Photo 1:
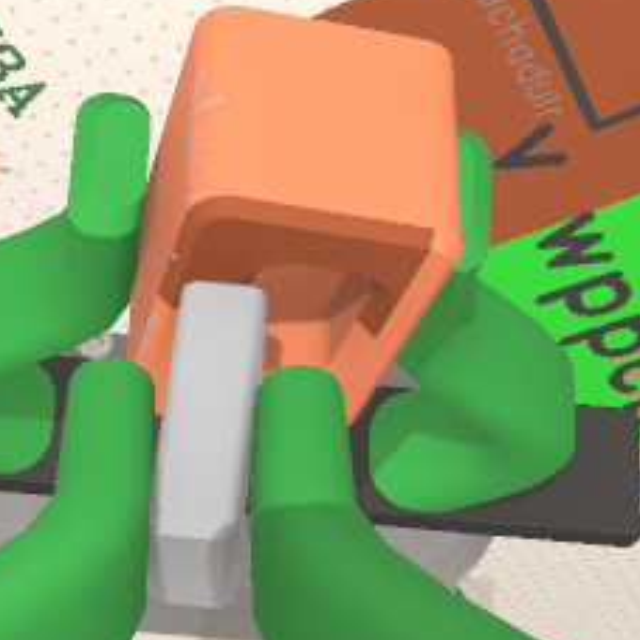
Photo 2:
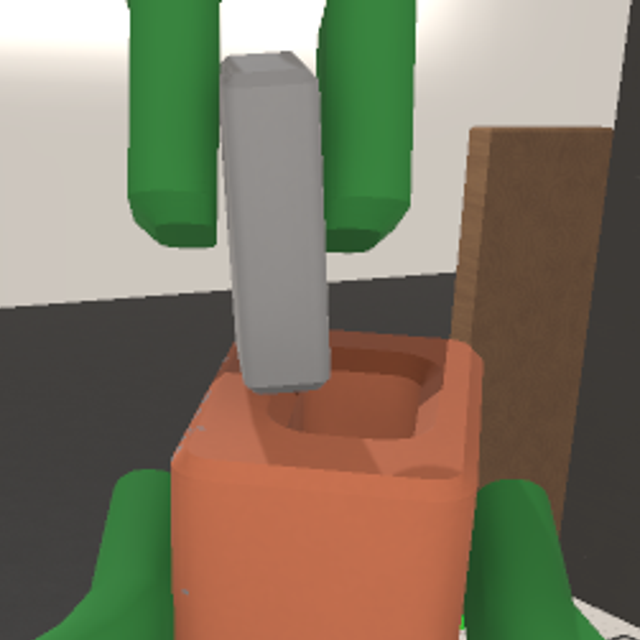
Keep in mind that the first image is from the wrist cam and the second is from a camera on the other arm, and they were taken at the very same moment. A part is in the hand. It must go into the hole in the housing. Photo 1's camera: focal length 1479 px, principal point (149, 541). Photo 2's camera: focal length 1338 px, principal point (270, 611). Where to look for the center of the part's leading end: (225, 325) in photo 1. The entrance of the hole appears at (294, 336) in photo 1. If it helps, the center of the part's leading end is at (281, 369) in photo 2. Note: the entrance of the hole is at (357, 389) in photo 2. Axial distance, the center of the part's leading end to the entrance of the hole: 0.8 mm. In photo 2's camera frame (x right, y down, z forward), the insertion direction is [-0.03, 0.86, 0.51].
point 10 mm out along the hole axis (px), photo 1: (294, 431)
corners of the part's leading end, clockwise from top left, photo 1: (194, 279), (257, 285), (253, 368), (195, 362)
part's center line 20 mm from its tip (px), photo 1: (197, 520)
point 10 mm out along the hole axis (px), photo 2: (365, 274)
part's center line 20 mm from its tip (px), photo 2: (267, 127)
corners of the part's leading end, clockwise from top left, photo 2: (246, 350), (305, 345), (320, 389), (256, 395)
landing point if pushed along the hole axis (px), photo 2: (281, 378)
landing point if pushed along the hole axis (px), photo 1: (225, 317)
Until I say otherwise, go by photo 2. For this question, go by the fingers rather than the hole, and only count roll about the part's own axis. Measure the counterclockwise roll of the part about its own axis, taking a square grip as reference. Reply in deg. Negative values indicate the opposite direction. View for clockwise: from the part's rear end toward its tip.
3
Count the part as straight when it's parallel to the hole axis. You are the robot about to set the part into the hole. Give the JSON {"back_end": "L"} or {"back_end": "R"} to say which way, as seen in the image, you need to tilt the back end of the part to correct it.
{"back_end": "R"}
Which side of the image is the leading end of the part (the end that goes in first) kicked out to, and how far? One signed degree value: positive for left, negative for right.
-5°
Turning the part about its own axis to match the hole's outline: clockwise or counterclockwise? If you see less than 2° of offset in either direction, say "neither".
clockwise
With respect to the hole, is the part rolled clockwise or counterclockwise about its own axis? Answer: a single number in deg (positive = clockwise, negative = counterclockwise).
-13
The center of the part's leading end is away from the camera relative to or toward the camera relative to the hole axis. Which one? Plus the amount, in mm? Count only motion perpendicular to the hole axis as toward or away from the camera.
away, 1.9 mm
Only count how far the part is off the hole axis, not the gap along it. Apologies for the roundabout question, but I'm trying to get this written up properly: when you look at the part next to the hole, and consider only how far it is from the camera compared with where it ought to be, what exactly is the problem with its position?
It's too far from the camera
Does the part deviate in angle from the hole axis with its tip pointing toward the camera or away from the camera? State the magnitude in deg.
toward, 2°
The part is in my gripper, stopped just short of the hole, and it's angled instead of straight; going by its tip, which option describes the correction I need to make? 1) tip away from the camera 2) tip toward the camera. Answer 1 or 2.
1
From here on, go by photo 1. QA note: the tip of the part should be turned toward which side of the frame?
Left
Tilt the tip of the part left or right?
Left
